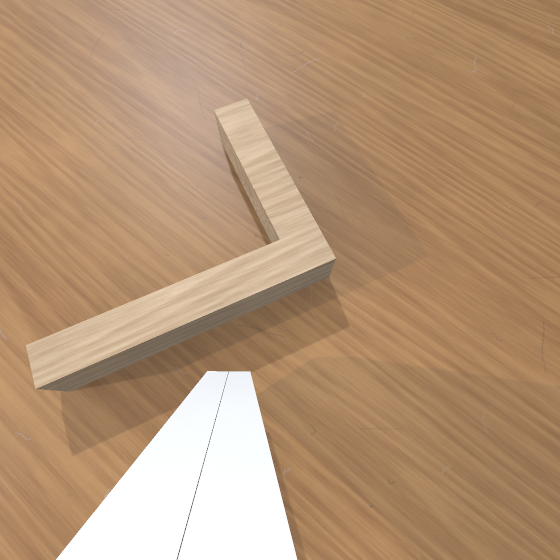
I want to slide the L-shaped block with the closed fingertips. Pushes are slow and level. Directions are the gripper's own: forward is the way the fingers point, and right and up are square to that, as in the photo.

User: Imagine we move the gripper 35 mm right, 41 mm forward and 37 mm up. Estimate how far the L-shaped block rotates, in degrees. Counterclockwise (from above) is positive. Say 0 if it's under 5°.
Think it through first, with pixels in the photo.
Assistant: The push goes from [230, 386] to [323, 245].
In the photo, it goes mostly up.
The center of mass is at [222, 253].
The push's line passes right of the center of mass.
Pushing up, right of the center of mass, turns it counterclockwise.
Answer: 11
